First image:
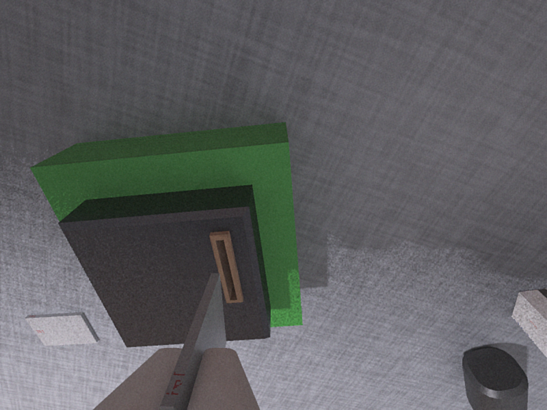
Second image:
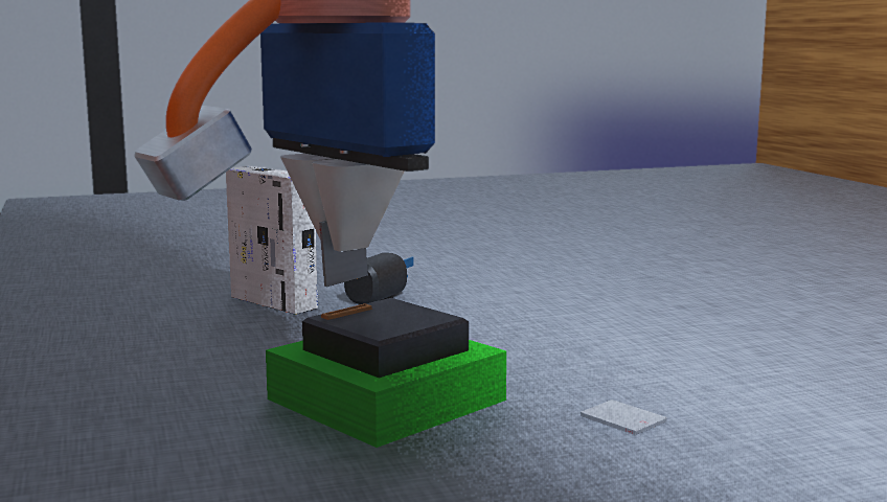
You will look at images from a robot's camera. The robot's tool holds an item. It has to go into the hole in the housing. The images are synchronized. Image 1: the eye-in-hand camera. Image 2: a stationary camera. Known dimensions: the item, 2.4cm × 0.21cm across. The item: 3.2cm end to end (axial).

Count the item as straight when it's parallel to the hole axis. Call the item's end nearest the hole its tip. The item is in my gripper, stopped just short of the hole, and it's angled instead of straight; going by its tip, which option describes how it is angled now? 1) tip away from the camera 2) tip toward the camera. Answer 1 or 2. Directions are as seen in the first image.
1
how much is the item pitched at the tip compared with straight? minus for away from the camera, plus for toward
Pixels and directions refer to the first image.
-4.3°
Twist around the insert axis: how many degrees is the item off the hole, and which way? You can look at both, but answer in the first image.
5.6°, clockwise
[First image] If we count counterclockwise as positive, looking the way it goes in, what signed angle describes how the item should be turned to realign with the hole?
5.6°
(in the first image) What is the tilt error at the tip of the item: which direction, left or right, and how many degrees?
Right, 3.7°
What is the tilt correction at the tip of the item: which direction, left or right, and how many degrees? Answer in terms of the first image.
Left, 3.7°
